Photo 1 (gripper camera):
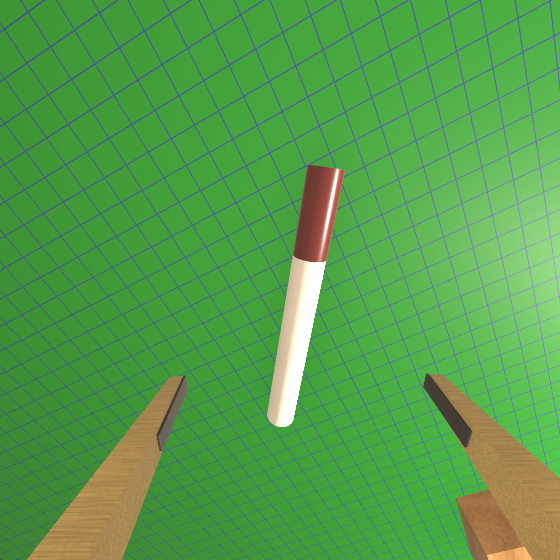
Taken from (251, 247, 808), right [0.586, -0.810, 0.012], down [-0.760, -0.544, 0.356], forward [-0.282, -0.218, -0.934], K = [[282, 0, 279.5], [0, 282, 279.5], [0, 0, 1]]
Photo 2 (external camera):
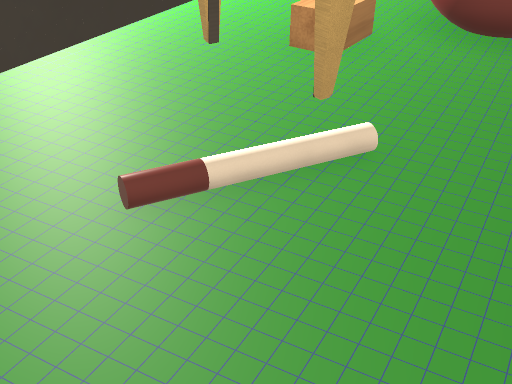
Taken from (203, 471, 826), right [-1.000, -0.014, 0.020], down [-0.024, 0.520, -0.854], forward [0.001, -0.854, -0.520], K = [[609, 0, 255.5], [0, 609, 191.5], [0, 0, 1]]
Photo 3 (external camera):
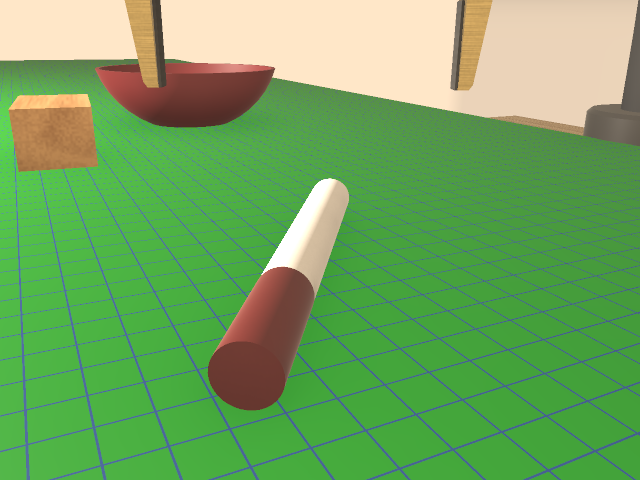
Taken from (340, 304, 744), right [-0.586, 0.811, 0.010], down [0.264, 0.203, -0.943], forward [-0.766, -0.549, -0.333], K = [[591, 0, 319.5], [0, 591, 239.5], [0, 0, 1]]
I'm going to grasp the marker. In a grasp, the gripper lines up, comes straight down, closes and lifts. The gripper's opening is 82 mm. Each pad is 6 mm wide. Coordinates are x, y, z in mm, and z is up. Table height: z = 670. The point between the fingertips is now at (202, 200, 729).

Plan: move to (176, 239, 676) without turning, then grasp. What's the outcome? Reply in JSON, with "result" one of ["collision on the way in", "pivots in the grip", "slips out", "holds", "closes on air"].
{"result": "collision on the way in"}
